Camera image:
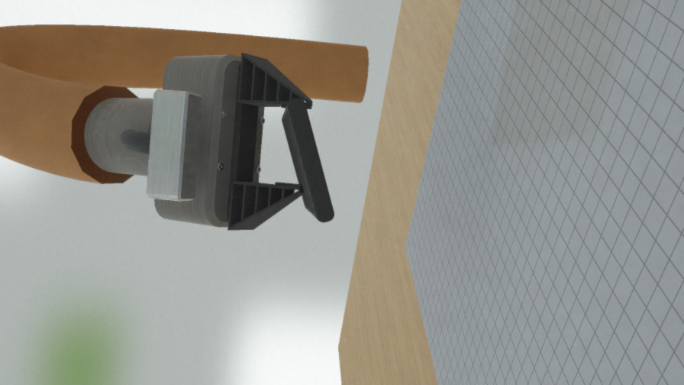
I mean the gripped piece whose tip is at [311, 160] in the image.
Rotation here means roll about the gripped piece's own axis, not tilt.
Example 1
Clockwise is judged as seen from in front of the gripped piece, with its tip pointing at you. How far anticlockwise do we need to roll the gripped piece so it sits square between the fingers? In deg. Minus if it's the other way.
-20
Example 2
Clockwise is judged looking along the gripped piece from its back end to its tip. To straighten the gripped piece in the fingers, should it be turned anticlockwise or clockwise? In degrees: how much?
20° anticlockwise
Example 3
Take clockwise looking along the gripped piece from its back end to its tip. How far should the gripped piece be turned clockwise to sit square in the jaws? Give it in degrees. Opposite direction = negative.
-20
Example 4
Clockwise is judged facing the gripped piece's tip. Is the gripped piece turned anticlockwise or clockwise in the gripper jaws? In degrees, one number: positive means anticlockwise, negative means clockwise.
20
